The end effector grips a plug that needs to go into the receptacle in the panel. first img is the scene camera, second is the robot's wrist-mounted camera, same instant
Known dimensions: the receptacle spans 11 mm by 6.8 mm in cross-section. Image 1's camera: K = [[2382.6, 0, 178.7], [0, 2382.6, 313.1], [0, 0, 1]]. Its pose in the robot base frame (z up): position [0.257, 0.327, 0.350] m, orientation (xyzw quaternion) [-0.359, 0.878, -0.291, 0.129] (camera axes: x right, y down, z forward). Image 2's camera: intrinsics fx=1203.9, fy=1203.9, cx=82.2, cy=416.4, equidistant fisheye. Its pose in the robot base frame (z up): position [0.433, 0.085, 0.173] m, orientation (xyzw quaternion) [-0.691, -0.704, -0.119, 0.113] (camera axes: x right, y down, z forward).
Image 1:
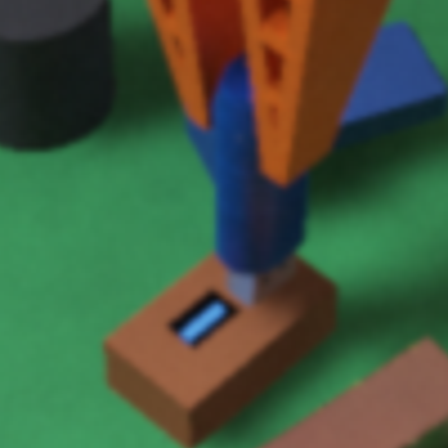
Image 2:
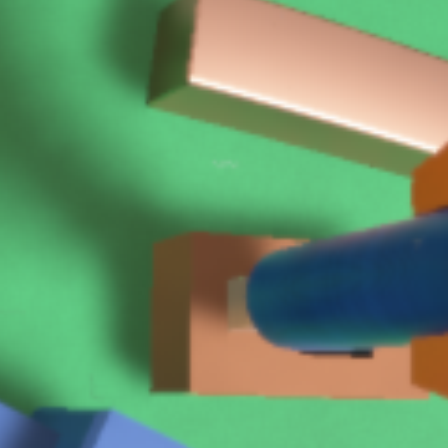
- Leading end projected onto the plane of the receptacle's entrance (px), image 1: (260, 286)
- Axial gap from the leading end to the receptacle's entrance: 1.3 mm
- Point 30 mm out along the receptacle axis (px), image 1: (201, 199)
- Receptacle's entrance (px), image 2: (337, 329)
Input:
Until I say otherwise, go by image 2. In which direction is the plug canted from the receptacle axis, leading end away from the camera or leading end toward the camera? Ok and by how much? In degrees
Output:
0 deg
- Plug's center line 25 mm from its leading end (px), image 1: (262, 182)
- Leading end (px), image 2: (264, 307)
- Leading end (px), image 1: (260, 281)
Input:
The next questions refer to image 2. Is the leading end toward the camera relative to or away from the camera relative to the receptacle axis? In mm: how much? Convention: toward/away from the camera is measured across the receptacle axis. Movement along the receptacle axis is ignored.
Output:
Toward, 10.7 mm
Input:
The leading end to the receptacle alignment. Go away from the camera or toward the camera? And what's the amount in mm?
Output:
Away, 10.7 mm
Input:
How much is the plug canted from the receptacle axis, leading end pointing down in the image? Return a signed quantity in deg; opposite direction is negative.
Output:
0
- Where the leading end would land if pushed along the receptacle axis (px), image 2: (259, 307)
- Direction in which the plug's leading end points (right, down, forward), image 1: [0.02, 0.60, 0.80]
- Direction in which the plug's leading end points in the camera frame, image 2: [-0.32, -0.01, 0.95]
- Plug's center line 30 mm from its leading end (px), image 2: (403, 286)
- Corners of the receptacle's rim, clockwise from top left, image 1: (164, 326), (212, 287), (242, 310), (194, 349)
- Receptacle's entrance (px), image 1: (203, 318)
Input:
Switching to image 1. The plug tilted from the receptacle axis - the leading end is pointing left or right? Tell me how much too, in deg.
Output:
0 deg
